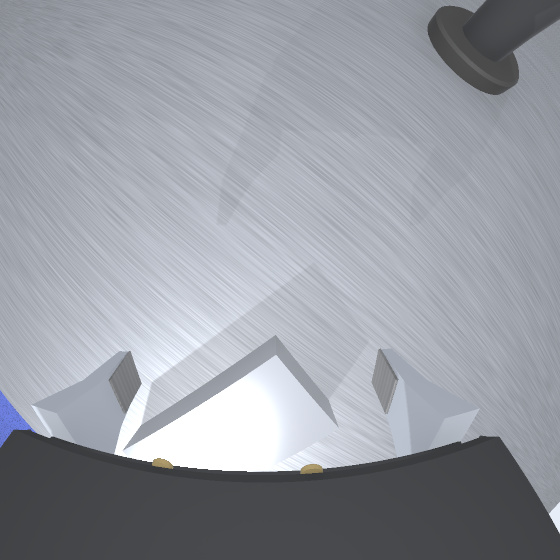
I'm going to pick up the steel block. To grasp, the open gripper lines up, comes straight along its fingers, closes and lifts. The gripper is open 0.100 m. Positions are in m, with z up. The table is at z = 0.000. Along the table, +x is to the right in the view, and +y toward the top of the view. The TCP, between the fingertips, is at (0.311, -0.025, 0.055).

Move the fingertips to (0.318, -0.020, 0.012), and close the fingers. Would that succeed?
No
